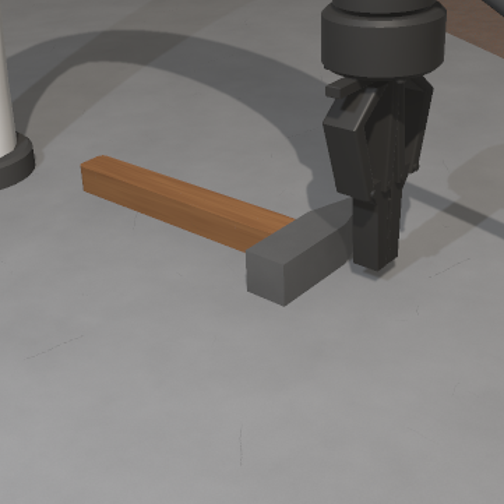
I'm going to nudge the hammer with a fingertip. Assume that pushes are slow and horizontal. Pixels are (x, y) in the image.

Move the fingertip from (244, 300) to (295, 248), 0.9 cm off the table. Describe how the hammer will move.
It slides along with almost no turn.
